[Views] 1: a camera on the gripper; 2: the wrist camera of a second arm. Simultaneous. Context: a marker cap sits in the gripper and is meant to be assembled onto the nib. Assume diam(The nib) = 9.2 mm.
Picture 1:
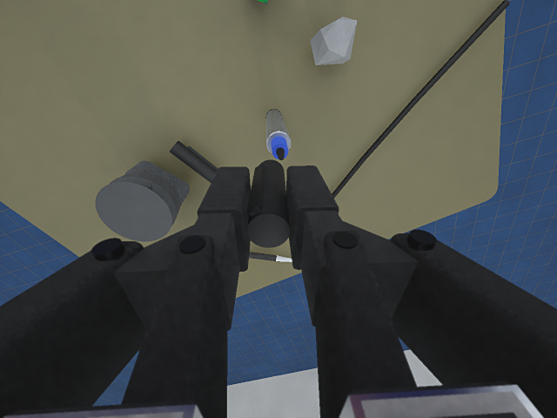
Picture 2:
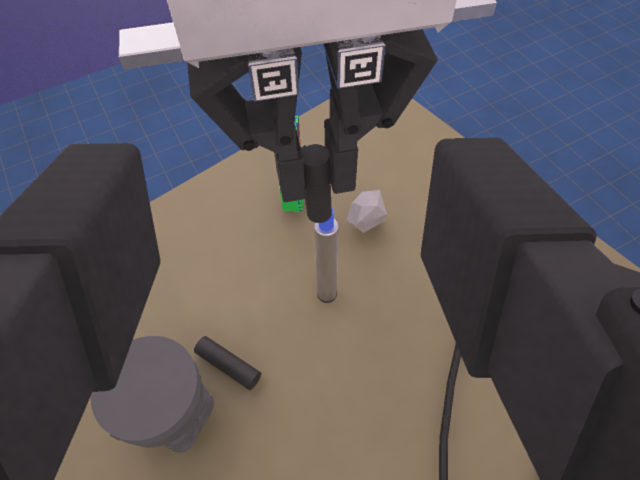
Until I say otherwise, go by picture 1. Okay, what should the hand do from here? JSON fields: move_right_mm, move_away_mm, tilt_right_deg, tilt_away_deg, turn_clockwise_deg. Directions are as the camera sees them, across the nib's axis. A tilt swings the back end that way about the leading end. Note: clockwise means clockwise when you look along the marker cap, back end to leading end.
{"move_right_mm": 6.0, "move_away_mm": -6.9, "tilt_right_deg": 2, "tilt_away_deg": 0, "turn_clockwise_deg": 0}
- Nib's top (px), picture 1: [281, 157]
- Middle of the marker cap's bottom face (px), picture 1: [270, 172]
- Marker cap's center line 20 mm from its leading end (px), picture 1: [269, 191]
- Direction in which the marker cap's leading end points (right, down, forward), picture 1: [-0.02, -0.54, 0.84]
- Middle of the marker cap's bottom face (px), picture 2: [319, 213]
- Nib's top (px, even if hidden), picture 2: [326, 201]
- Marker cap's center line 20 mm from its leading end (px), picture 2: [317, 190]
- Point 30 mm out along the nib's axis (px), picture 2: [325, 164]
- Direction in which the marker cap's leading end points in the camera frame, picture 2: [0.06, 0.53, 0.85]
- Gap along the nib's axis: 0.4 mm
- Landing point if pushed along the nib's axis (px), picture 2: [319, 213]
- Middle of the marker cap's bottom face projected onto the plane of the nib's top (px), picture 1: [270, 172]
